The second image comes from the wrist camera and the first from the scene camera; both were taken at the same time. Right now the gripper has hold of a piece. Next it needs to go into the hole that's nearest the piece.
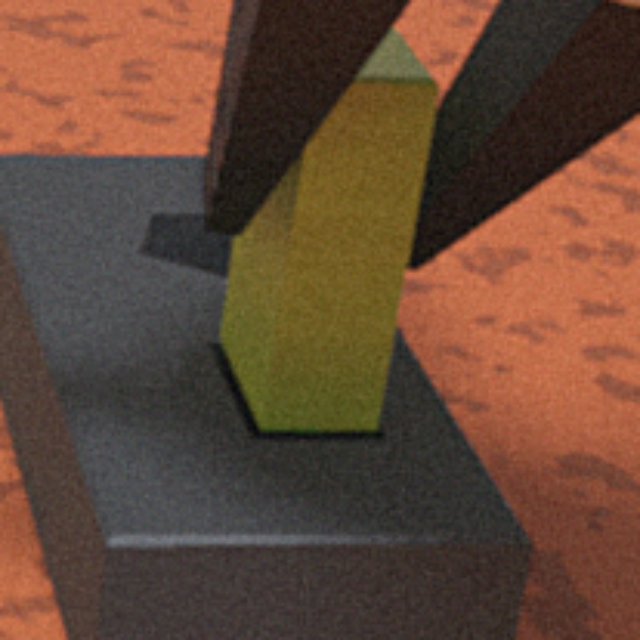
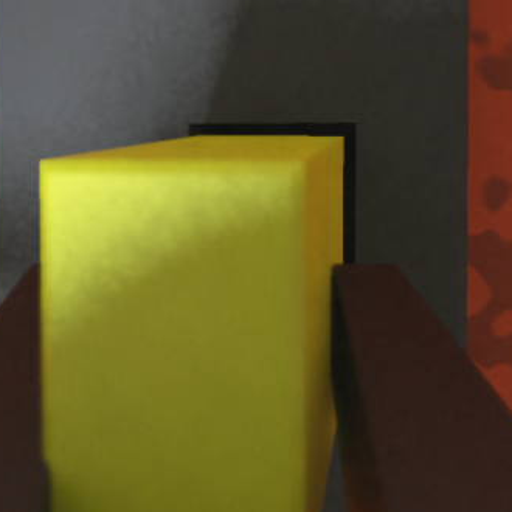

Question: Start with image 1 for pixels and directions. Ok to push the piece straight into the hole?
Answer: Yes. It's lined up and straight, so guide it straight in.
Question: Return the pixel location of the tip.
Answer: (294, 386)
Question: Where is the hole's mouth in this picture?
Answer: (294, 389)
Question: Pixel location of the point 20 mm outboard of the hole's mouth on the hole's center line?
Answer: (311, 256)
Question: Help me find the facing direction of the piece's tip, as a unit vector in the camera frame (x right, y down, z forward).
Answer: [-0.05, 0.89, 0.46]
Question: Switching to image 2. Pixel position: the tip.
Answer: (270, 259)
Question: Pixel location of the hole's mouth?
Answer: (271, 257)
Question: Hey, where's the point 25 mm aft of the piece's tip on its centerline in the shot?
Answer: (234, 305)
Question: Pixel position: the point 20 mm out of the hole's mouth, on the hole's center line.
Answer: (239, 287)
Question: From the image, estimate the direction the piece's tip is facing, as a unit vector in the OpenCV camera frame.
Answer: [0.17, -0.05, 0.98]
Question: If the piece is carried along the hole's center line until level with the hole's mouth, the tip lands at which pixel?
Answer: (270, 258)
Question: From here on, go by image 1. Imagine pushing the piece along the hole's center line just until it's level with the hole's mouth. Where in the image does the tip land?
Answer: (294, 389)
